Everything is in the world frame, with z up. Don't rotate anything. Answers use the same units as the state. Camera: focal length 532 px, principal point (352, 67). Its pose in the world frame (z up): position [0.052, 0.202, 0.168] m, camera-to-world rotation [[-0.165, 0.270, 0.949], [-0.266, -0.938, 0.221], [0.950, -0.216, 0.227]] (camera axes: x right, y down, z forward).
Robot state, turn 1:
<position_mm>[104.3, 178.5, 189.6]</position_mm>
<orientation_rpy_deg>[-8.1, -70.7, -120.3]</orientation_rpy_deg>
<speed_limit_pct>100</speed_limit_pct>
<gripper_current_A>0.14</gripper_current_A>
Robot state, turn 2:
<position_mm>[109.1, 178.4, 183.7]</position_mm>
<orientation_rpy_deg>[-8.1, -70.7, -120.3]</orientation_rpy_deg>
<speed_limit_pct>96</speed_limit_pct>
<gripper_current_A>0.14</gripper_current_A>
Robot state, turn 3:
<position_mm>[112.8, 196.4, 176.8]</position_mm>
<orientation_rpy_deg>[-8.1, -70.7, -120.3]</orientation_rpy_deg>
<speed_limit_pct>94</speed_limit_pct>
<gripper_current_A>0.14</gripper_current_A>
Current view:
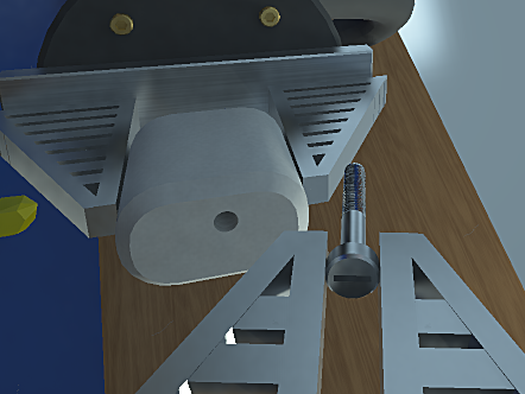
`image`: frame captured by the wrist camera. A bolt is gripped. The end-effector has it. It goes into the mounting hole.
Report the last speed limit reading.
94%
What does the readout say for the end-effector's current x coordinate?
112.8 mm
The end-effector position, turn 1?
[104.3, 178.5, 189.6]
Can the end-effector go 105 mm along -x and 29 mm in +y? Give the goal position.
[7.8, 225.4, 176.8]
